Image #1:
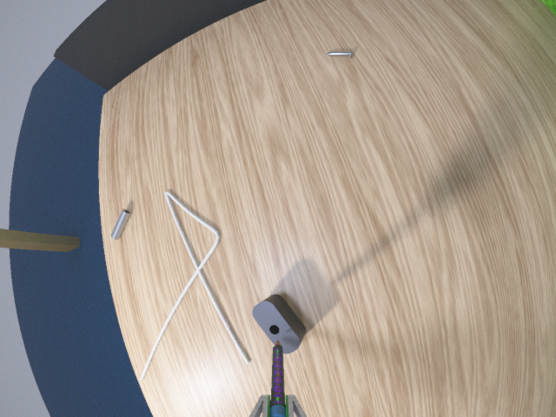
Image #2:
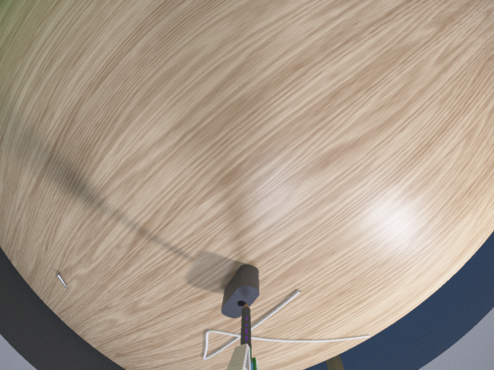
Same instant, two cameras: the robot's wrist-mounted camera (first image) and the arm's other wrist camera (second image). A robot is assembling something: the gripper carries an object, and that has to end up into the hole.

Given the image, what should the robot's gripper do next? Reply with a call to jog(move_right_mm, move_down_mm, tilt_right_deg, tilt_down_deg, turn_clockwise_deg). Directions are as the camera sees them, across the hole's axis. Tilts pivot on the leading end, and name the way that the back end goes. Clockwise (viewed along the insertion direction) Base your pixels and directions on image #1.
jog(-5.2, -8.3, -15, -9, 0)

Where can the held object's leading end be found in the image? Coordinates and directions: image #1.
(278, 340)

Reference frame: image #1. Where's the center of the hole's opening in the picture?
(274, 329)

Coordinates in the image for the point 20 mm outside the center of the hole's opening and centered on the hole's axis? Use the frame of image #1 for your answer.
(268, 336)

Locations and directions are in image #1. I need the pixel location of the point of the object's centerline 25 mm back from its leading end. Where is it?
(278, 354)

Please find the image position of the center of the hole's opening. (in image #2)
(241, 303)

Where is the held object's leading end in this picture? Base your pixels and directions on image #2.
(246, 302)

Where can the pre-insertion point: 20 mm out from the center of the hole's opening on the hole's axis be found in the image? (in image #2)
(240, 317)

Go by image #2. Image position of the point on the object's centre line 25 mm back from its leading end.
(246, 315)

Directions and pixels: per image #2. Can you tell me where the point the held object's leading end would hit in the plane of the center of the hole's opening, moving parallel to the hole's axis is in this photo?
(246, 298)

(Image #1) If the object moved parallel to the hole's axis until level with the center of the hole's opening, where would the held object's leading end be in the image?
(279, 338)

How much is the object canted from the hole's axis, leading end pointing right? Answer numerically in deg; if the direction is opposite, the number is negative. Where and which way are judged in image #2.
-1
